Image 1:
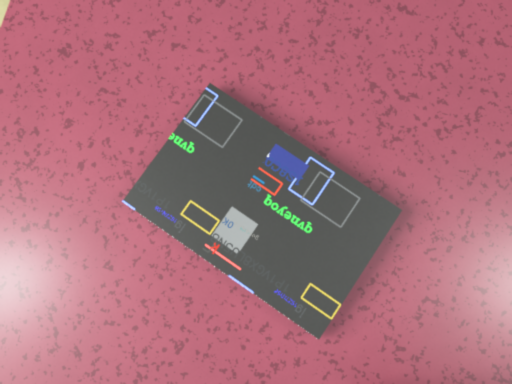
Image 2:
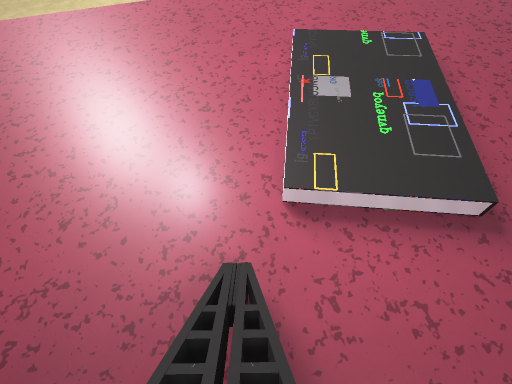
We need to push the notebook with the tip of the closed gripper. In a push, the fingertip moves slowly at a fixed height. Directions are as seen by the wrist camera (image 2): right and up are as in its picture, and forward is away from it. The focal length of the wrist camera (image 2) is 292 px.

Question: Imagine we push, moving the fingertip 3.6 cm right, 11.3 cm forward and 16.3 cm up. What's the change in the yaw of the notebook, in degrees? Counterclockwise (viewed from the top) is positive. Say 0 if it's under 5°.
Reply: 0

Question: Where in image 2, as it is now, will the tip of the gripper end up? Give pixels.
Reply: (291, 27)

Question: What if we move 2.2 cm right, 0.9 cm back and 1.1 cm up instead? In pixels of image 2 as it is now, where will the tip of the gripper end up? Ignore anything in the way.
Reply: (293, 248)

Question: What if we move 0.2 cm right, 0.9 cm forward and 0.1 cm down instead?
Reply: (242, 268)

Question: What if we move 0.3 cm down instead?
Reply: (237, 279)
